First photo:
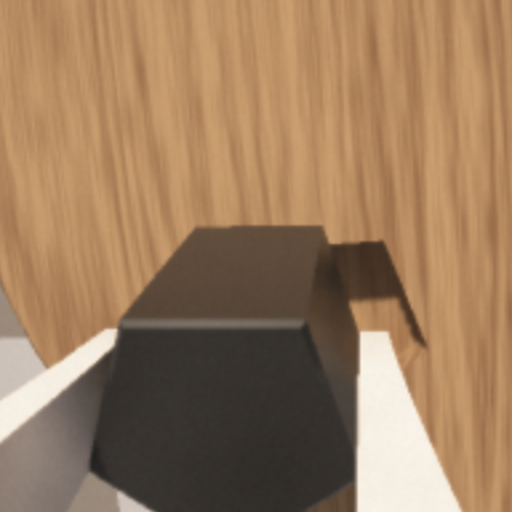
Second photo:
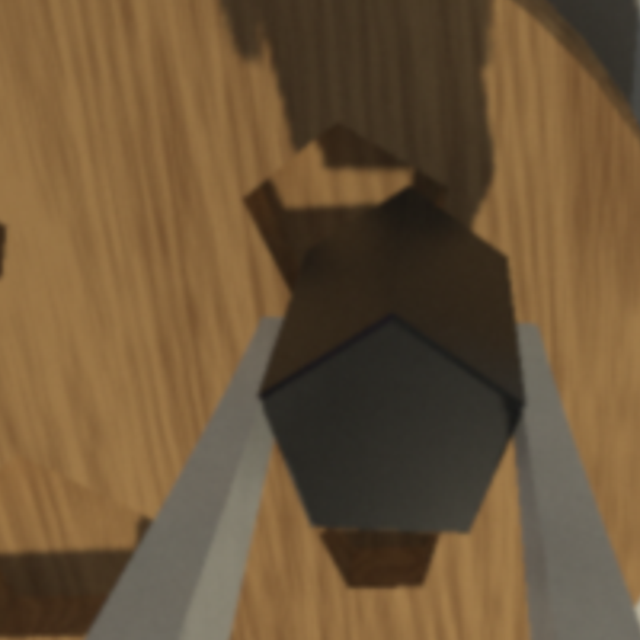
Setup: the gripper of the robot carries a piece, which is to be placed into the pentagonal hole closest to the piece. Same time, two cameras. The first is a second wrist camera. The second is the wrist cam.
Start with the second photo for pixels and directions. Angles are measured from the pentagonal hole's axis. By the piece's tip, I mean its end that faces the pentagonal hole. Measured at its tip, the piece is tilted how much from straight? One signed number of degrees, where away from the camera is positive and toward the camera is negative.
+3°
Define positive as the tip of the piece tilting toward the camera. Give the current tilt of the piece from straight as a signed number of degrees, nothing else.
-3
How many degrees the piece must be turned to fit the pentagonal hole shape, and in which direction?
5° counterclockwise
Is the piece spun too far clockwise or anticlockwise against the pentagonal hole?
clockwise
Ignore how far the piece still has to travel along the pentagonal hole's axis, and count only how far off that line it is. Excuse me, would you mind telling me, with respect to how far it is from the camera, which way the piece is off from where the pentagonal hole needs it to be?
Too far from the camera
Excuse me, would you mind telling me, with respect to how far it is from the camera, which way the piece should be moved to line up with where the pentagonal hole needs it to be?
Nearer the camera
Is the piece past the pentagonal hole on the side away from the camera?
Yes
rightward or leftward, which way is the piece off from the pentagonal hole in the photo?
rightward
